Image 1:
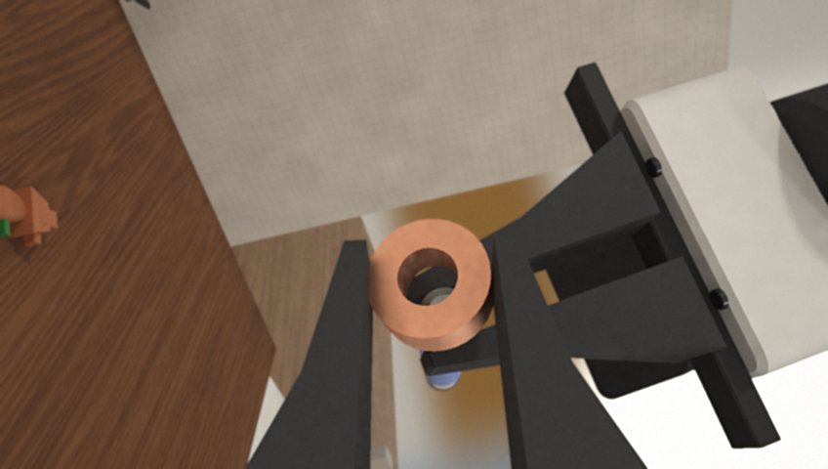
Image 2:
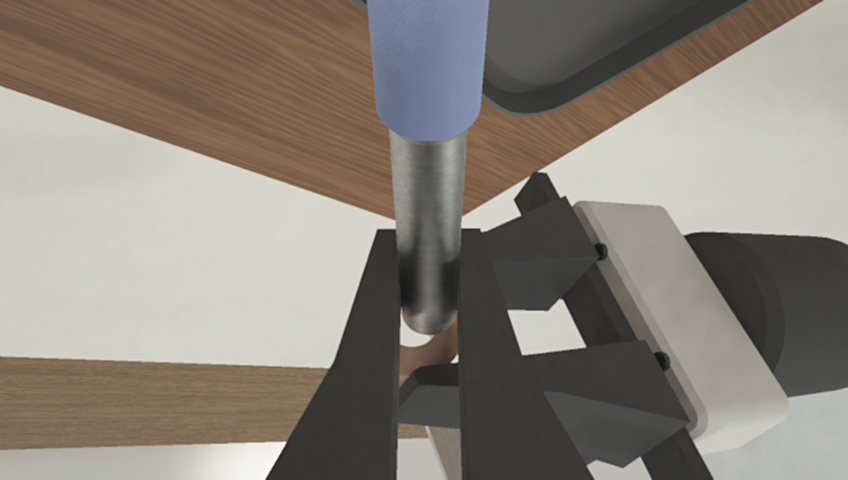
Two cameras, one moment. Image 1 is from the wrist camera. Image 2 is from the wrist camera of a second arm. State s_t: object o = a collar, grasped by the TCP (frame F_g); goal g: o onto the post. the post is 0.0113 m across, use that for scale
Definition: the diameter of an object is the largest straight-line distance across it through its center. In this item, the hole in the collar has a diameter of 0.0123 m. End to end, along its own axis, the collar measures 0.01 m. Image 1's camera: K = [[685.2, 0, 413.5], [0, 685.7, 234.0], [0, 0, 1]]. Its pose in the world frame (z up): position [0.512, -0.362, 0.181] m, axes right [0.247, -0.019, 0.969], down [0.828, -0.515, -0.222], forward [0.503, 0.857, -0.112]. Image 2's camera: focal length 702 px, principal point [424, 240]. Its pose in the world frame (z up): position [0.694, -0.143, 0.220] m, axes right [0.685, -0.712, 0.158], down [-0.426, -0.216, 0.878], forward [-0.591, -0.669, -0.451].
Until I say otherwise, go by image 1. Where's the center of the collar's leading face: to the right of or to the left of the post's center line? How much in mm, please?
left, 2.0 mm
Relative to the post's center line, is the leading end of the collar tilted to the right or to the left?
right
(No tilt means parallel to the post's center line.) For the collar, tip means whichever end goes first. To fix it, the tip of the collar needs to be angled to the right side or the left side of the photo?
It needs to be angled to the left side.
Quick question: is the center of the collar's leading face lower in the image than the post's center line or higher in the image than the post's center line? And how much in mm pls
higher, 3.5 mm
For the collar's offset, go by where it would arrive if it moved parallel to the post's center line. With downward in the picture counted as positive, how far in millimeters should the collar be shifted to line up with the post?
+3.5 mm
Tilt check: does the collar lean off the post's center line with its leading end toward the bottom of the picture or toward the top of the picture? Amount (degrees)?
down, 8 deg
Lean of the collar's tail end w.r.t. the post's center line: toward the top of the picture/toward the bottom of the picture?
up
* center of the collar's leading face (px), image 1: [435, 293]
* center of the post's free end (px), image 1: [445, 311]
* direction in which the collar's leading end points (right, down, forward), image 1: [0.20, 0.41, 0.89]
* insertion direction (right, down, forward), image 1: [0.03, 0.28, 0.96]
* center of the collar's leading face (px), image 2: [410, 319]
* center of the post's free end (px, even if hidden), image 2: [428, 315]
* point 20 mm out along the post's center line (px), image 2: [428, 357]
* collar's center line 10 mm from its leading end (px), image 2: [403, 335]
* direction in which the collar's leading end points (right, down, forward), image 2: [0.18, -0.47, -0.86]
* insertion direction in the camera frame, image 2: [-0.01, -0.57, -0.82]
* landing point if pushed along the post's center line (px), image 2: [410, 312]
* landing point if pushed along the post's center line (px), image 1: [436, 295]
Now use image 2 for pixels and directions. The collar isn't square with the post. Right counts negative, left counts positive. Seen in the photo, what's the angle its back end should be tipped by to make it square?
-11°
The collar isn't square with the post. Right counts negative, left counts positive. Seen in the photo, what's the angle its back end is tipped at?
11°
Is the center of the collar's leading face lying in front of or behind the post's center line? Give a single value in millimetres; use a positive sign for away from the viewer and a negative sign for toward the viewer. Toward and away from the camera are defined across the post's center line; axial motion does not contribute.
0.8
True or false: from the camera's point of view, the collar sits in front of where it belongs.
False
